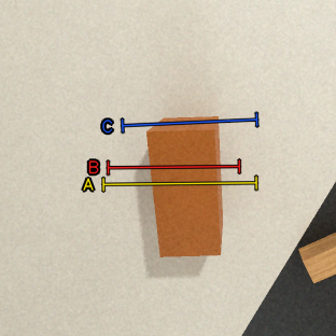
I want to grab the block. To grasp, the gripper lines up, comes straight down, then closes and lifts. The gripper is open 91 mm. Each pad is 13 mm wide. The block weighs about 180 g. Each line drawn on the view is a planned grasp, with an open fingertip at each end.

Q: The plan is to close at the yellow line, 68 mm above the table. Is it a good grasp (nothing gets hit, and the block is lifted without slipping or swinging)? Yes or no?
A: No
